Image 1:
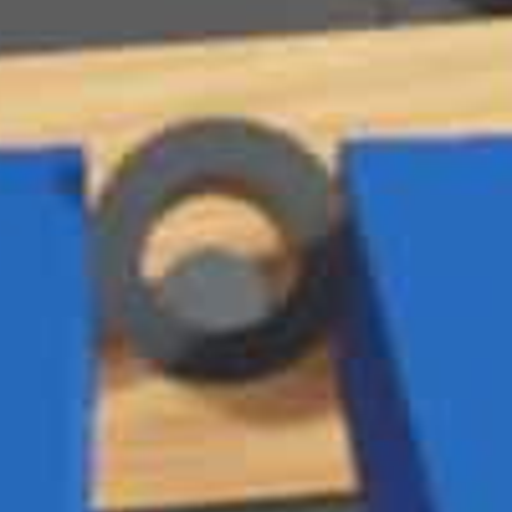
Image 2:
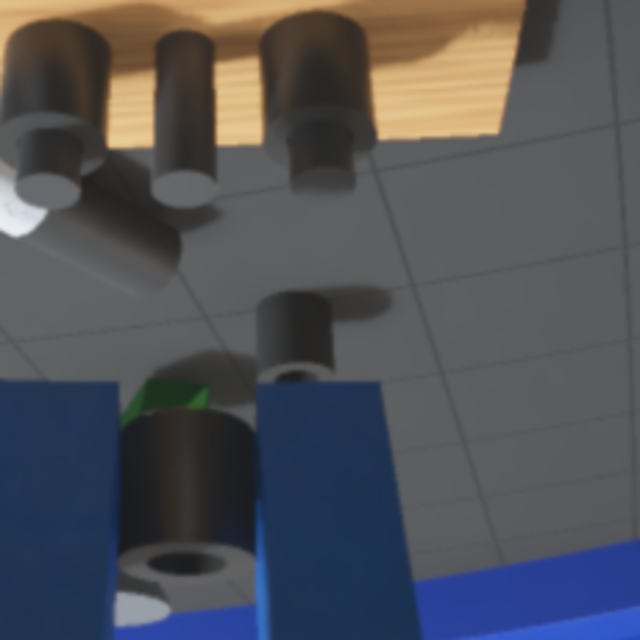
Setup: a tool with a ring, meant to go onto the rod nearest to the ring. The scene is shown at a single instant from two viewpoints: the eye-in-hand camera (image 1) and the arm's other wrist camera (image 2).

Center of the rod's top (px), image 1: (210, 302)
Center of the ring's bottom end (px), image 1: (214, 268)
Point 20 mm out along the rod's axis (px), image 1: (217, 287)
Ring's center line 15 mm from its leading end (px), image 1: (220, 251)
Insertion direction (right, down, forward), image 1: [-0.01, 0.10, 0.99]
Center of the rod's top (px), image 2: (184, 189)
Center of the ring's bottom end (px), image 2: (187, 433)
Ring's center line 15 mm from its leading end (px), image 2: (186, 554)
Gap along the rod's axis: 33.6 mm
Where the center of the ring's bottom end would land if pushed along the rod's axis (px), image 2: (188, 191)
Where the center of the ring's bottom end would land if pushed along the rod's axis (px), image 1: (203, 295)
